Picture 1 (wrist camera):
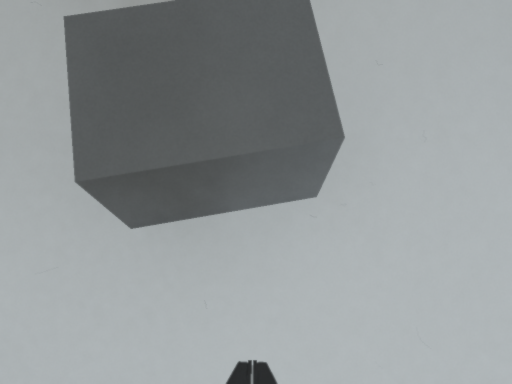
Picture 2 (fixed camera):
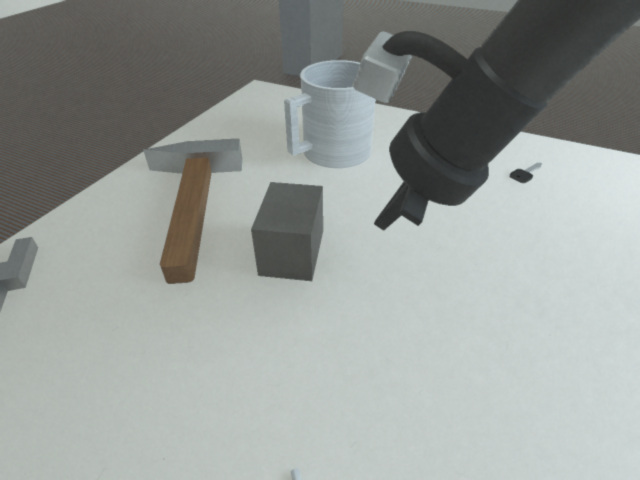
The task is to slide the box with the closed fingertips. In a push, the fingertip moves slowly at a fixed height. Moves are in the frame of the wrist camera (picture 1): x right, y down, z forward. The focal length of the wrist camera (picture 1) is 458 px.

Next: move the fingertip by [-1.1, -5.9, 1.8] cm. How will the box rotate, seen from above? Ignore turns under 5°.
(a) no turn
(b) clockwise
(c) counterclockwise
a
